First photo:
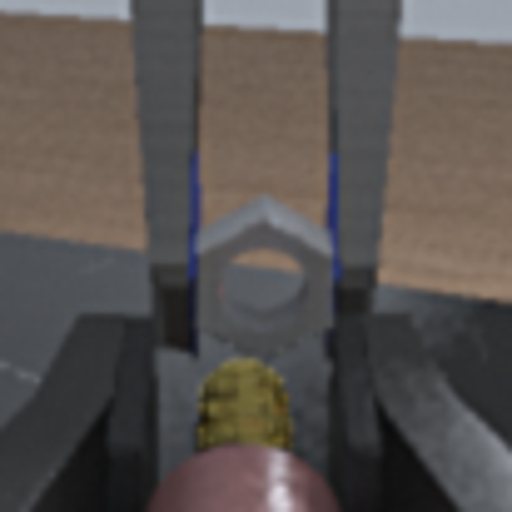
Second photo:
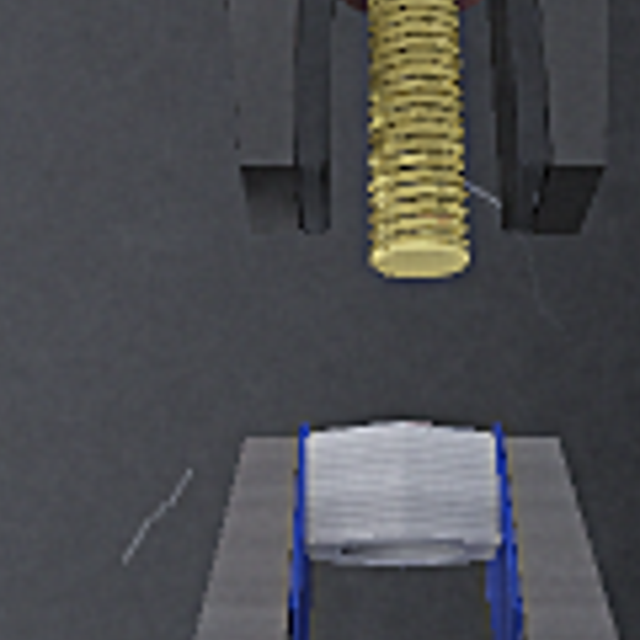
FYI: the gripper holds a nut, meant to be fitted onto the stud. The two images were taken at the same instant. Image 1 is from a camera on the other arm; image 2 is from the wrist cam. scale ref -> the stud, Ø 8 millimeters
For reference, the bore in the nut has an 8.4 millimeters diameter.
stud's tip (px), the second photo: (419, 264)
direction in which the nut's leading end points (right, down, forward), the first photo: [-0.01, 0.40, -0.91]
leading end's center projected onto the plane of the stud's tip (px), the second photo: (397, 244)
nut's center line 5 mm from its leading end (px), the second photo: (401, 522)
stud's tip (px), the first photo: (243, 399)
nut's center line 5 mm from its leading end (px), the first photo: (263, 273)
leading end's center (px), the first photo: (263, 291)
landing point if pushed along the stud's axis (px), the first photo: (265, 347)
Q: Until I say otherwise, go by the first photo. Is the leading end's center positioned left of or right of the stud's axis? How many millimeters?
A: right, 2.0 mm
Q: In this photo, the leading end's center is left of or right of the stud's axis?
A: right
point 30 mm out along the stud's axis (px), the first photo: (243, 282)
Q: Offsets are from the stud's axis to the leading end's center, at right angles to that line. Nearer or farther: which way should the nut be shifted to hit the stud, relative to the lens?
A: Farther
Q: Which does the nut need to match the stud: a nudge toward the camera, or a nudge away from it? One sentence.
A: It needs a nudge away from the camera.
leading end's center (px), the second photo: (400, 443)
